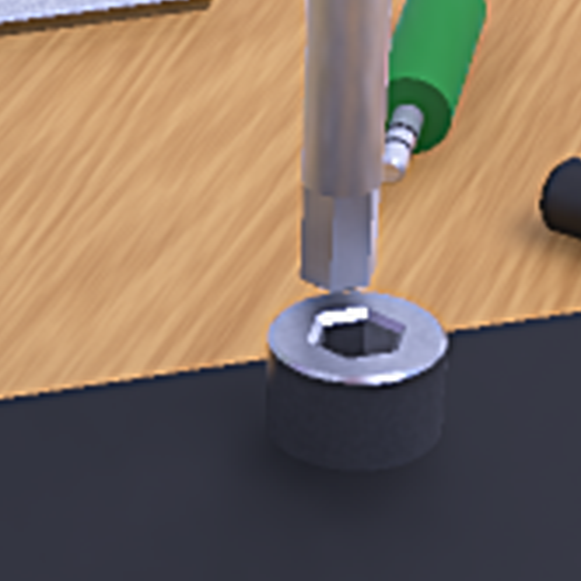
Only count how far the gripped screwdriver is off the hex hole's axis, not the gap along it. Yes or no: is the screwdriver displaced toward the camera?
No

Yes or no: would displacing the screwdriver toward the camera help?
Yes

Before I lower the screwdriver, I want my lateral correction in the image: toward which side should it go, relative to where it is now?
The right.
